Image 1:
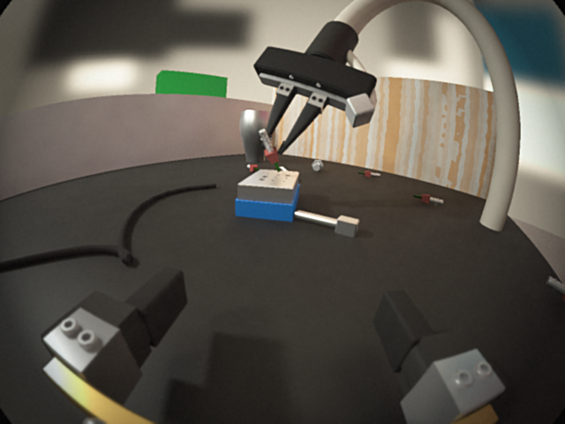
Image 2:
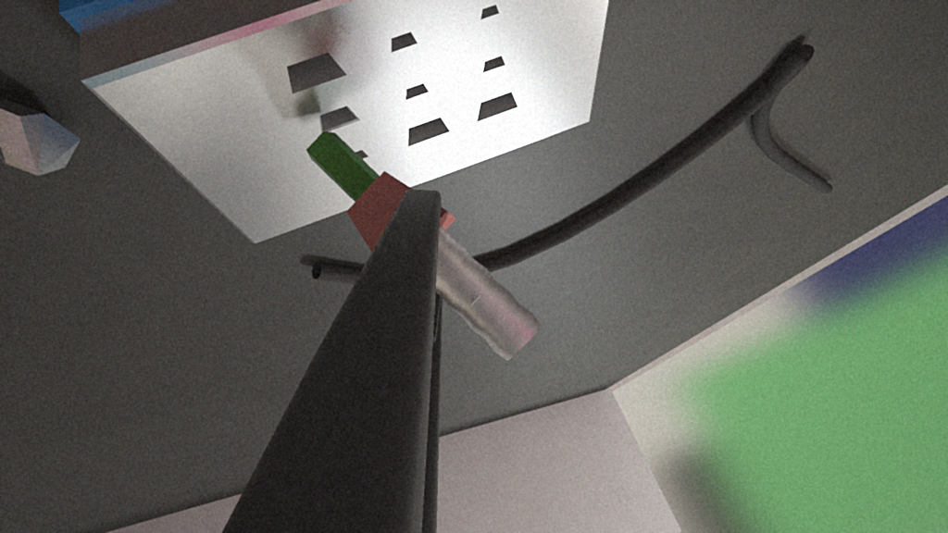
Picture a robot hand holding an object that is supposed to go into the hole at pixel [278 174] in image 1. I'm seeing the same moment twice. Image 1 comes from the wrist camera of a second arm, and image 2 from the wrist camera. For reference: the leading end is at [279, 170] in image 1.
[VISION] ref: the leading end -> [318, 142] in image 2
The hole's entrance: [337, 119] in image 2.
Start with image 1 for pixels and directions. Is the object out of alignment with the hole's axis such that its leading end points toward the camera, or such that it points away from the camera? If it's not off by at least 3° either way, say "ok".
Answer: away
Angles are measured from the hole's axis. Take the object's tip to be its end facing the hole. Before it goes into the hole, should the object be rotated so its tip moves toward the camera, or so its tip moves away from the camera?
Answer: It should be rotated so its tip moves toward the camera.
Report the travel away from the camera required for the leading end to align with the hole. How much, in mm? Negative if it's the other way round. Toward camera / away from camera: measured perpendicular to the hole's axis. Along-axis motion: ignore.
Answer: -4.6
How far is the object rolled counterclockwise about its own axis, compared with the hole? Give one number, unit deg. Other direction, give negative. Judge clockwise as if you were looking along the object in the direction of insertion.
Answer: +13
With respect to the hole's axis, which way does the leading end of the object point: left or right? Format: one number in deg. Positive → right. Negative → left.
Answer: +22
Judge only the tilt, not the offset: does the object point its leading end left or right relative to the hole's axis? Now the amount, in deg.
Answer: right, 22°
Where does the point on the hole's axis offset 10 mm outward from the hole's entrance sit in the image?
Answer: [278, 166]
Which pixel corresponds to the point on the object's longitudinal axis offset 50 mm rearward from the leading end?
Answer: [263, 133]
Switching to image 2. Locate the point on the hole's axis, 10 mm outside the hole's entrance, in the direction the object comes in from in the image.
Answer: [349, 157]
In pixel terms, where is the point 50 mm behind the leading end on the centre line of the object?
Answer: [510, 329]
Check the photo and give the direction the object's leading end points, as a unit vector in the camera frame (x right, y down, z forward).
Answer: [-0.72, -0.69, 0.06]
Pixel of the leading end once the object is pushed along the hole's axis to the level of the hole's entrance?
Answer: [313, 126]
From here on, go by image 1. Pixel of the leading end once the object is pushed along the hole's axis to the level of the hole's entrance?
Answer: [278, 174]
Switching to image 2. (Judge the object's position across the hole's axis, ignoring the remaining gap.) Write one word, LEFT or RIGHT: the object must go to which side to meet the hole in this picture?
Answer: RIGHT
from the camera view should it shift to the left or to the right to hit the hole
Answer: to the right
